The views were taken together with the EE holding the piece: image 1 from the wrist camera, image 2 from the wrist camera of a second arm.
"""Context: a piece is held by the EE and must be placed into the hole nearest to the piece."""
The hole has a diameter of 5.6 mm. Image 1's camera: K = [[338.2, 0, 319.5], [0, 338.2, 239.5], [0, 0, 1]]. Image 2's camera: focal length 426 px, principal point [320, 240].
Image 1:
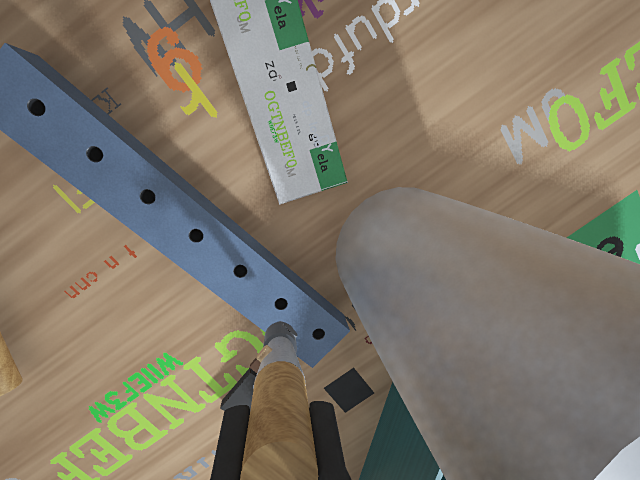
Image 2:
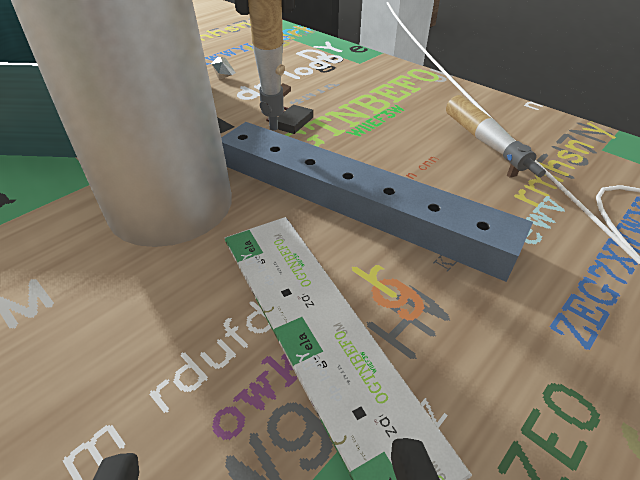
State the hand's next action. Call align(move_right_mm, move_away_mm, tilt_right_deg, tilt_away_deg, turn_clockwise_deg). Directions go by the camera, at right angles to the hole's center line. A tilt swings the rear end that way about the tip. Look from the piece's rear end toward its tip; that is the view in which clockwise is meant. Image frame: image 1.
align(0.5, -5.6, 0, 10, 0)
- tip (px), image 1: [280, 326]
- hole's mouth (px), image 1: [281, 304]
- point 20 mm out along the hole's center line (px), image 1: [281, 326]
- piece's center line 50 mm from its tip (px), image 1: [279, 384]
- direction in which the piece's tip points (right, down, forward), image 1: [-0.12, -0.08, 0.99]
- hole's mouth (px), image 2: [275, 149]
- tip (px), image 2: [273, 127]
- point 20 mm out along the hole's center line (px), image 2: [272, 116]
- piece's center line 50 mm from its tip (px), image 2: [267, 43]
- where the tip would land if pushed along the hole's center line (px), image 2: [275, 143]
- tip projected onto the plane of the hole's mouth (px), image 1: [280, 315]
